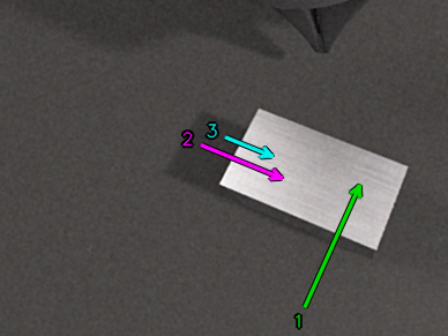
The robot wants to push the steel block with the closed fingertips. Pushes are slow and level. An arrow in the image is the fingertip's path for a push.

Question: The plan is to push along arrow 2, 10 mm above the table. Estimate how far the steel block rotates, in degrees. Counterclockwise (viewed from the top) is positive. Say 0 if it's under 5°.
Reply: 0
